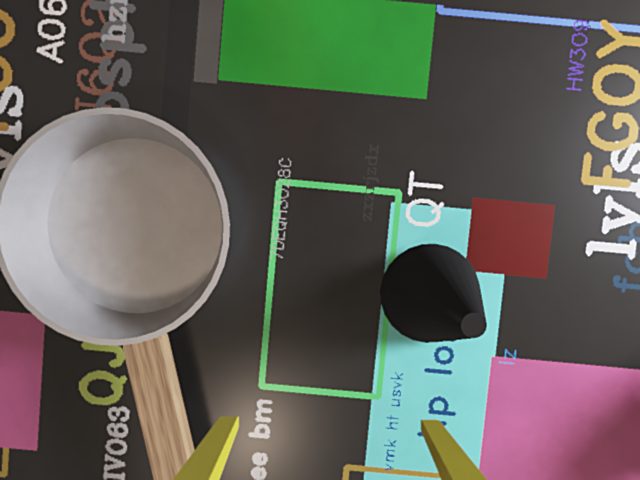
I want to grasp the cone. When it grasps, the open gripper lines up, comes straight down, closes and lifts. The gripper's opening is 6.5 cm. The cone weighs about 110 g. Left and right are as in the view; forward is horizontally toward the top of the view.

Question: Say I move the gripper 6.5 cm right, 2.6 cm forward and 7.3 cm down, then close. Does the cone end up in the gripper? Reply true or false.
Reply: true

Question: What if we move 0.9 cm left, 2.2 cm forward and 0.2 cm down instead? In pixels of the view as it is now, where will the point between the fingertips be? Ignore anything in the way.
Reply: (303, 360)

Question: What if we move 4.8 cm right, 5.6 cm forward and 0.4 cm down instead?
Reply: (462, 265)

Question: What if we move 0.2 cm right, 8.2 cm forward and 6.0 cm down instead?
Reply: (332, 199)
